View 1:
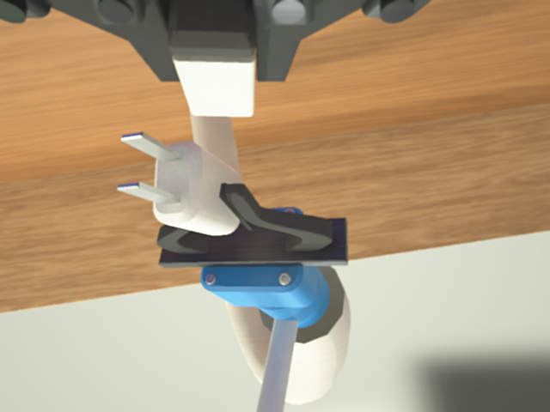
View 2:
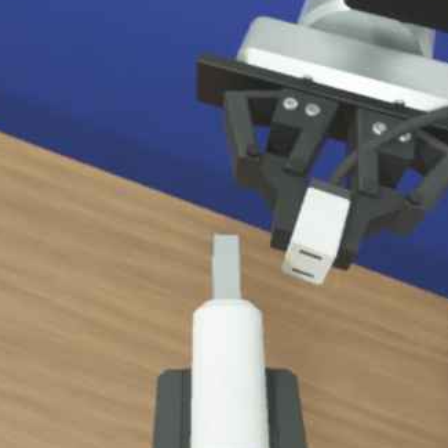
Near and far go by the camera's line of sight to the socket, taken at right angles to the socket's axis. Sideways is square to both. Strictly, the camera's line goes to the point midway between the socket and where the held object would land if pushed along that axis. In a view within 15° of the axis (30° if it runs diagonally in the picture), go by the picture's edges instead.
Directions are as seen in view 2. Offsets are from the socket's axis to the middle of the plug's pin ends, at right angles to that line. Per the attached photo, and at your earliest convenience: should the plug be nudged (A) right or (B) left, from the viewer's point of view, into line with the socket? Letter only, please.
A
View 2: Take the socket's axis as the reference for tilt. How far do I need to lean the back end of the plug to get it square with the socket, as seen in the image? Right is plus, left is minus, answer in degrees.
-21°
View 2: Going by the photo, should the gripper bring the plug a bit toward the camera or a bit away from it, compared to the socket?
A bit away from the camera, 16.1 mm.
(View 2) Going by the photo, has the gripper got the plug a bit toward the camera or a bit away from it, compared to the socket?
A bit toward the camera, 16.1 mm.
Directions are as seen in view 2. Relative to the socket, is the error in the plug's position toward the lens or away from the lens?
Toward the lens
